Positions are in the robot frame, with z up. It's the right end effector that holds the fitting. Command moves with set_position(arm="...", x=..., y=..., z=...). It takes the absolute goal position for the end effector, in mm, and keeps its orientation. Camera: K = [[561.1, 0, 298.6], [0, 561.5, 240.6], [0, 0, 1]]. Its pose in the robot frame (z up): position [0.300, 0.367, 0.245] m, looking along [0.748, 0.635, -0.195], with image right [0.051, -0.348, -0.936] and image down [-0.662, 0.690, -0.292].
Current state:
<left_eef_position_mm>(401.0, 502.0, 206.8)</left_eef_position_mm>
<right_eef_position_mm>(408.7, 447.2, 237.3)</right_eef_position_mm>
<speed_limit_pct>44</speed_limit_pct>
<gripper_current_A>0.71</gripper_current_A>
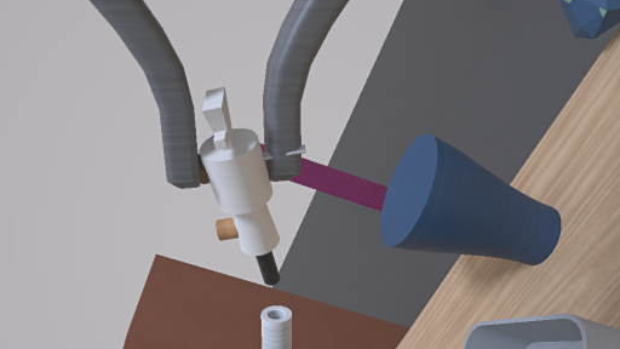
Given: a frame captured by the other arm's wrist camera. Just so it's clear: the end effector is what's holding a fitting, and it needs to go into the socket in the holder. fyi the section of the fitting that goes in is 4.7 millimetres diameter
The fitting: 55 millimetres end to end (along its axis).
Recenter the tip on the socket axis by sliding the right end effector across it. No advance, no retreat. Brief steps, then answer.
Now at (408.7, 447.2, 237.3)
Move by (-1.7, -0.9, -0.9)
x: 408.7 - 1.7 = 407.0
y: 447.2 - 0.9 = 446.3
z: 237.3 - 0.9 = 236.4
So: set_position(arm="right", x=407.0, y=446.3, z=236.4)
